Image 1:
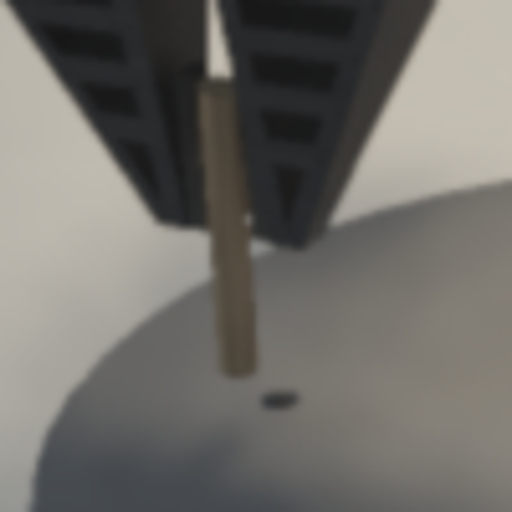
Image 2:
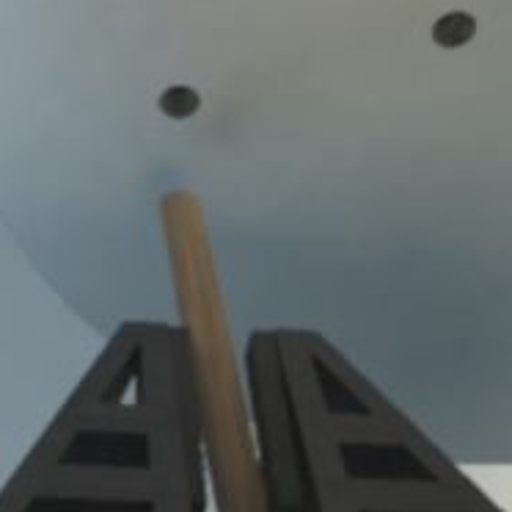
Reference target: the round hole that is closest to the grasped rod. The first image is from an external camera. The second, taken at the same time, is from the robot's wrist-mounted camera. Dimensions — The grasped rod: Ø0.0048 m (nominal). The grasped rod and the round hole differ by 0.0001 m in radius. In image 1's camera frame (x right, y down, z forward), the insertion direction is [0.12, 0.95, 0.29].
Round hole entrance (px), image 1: (280, 400)
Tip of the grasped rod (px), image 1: (238, 367)
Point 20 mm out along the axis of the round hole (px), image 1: (265, 249)
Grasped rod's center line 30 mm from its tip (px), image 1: (223, 150)
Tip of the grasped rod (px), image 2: (177, 203)
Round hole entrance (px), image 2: (179, 102)
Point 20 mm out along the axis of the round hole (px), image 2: (193, 220)
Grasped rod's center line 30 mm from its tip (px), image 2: (229, 445)
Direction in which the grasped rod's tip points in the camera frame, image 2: [-0.09, -0.67, 0.74]
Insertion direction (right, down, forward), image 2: [0.01, -0.58, 0.82]
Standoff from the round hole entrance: 8.4 mm
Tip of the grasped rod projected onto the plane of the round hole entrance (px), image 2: (173, 156)
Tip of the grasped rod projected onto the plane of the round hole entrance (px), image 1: (245, 430)
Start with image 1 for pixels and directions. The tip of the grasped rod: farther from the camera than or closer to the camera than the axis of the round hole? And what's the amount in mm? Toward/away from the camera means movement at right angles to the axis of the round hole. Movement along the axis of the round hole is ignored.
Closer, 7.2 mm
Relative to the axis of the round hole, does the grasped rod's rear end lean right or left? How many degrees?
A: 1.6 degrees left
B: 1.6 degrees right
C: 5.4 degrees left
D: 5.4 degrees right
B
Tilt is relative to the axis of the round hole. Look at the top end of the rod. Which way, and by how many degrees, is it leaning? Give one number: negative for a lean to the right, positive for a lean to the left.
-1.6°
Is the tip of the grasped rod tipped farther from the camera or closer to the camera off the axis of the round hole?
Farther
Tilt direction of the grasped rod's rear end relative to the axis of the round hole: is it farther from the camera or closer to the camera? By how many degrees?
Closer, 8.7 degrees
